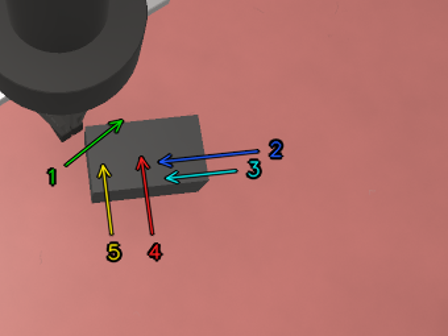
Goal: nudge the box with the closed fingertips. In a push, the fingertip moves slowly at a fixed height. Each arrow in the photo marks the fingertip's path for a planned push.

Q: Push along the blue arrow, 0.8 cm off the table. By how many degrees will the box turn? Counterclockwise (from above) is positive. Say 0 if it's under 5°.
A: 0
